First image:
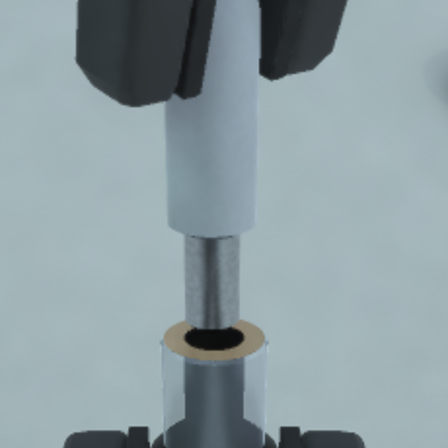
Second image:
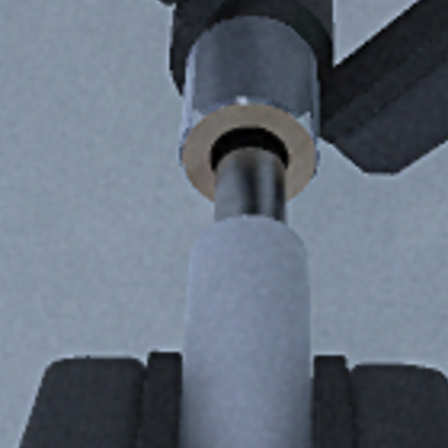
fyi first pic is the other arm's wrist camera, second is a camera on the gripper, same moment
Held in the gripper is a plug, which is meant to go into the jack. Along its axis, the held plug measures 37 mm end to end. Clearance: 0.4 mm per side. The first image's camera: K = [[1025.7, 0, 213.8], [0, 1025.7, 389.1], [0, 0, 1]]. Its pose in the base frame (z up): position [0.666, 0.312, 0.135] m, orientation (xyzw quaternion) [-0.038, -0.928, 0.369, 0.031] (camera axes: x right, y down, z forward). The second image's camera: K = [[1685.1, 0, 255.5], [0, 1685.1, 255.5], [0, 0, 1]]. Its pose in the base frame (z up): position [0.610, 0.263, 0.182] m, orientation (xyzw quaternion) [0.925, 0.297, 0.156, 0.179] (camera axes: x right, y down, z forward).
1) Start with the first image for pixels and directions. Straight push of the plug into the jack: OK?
Yes. It's lined up and straight, so push it straight in.
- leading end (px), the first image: (212, 325)
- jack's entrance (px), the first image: (214, 337)
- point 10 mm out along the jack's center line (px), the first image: (214, 245)
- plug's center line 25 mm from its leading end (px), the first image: (211, 72)
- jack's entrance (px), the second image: (249, 158)
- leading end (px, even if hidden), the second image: (251, 170)
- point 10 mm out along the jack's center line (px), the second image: (247, 239)
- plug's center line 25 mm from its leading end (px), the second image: (246, 398)
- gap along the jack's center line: 1.4 mm
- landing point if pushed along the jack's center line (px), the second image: (251, 159)
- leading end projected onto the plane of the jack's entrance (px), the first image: (212, 338)
